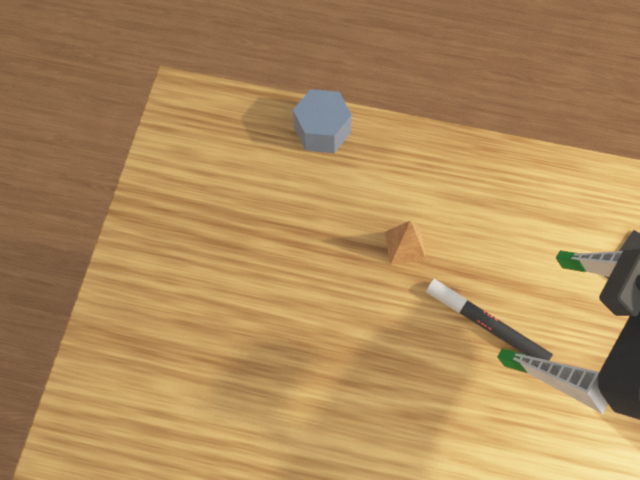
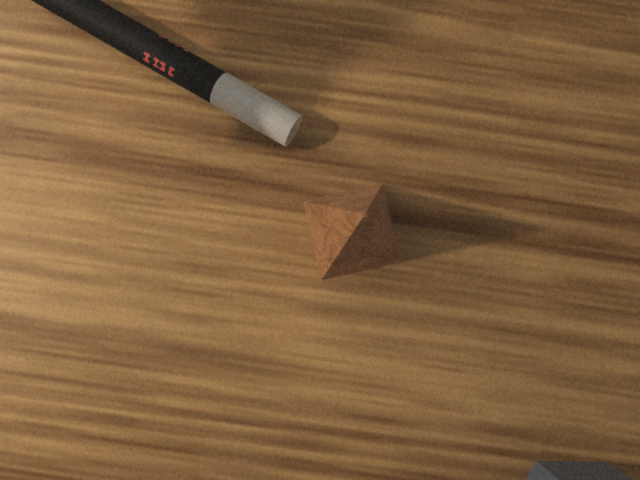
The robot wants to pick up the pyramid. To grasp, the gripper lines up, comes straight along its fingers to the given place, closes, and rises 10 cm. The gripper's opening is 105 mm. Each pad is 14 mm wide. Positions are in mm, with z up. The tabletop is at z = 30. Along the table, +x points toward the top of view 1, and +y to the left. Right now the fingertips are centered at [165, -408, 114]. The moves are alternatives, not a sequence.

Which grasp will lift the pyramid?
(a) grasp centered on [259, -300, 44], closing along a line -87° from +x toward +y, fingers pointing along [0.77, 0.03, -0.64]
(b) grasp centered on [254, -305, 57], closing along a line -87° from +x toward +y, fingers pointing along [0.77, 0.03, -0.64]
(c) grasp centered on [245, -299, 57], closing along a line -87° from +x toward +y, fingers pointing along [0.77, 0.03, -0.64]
(a)

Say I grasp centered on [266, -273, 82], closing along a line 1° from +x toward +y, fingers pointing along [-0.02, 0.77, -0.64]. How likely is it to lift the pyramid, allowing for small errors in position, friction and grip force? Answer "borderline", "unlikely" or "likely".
borderline

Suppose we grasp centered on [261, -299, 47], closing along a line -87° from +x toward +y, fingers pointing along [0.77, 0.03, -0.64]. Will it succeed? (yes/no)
yes
